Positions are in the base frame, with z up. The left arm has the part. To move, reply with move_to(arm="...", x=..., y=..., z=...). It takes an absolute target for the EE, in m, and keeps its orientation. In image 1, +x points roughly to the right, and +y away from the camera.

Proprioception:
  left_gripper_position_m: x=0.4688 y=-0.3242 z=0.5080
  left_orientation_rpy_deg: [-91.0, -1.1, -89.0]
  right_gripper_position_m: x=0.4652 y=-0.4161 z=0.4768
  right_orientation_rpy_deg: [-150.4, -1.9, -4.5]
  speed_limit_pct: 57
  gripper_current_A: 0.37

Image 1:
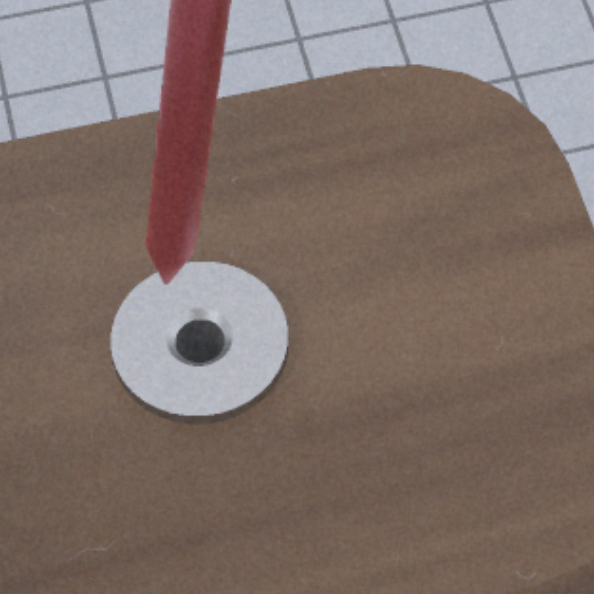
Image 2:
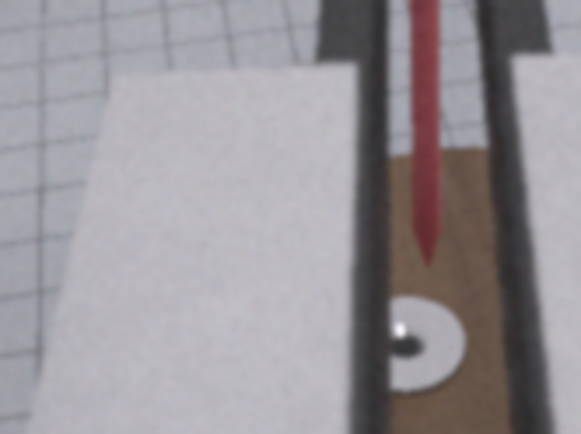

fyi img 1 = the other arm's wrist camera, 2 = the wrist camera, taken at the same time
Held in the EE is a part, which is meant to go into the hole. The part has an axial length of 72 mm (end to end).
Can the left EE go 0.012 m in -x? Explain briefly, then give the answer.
Now at x=0.4688 y=-0.3242 z=0.5080
Move by x=-0.0120 y=0.0000 z=0.0000
x: 0.4688 - 0.0120 = 0.4568
y: -0.3242 + 0.0000 = -0.3242
z: 0.5080 + 0.0000 = 0.5080
Answer: move_to(arm="left", x=0.4568, y=-0.3242, z=0.5080)
